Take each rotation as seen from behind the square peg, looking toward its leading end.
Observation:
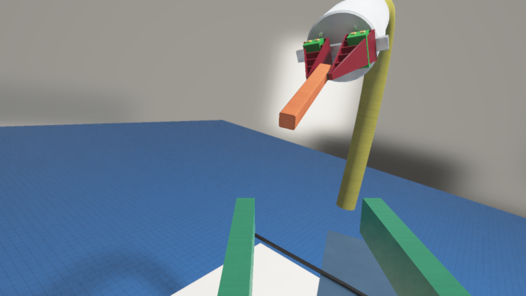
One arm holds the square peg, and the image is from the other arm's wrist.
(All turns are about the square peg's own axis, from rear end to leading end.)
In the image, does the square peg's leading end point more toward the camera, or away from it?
toward

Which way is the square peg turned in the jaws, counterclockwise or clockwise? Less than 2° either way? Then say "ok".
counterclockwise
